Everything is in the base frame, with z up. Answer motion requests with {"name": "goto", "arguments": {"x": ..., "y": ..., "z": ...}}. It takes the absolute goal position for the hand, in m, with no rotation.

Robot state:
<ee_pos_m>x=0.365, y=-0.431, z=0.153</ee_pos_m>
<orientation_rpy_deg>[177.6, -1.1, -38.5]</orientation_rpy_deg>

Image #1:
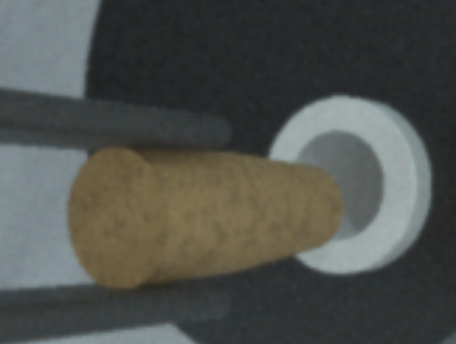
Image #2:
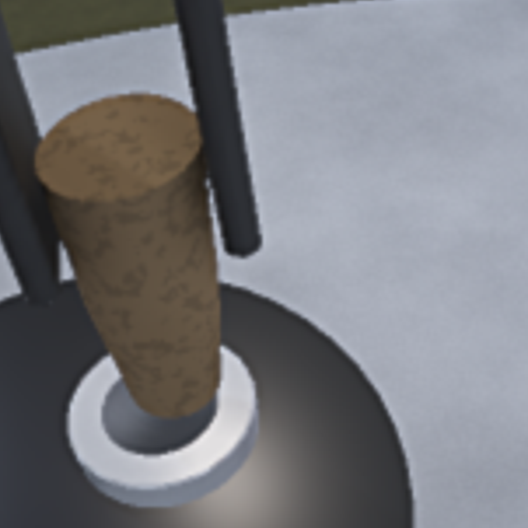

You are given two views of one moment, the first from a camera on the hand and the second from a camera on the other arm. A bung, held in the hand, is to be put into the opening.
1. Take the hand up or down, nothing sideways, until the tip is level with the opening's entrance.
{"name": "goto", "arguments": {"x": 0.365, "y": -0.431, "z": 0.147}}
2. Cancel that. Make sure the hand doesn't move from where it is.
{"name": "goto", "arguments": {"x": 0.365, "y": -0.431, "z": 0.153}}
